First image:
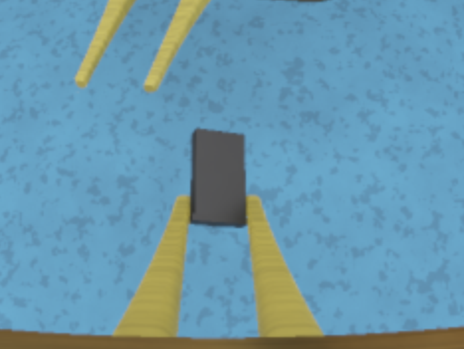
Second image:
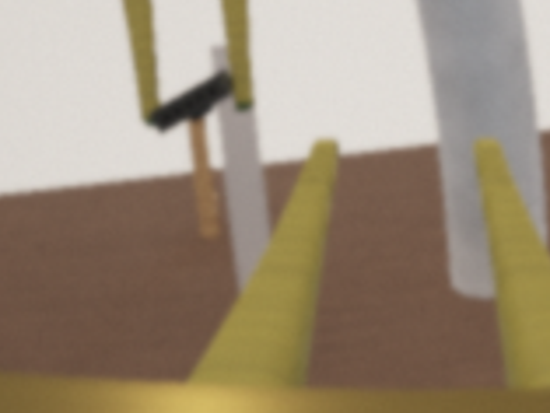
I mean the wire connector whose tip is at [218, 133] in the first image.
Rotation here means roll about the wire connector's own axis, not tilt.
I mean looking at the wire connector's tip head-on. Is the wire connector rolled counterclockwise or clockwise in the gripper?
counterclockwise
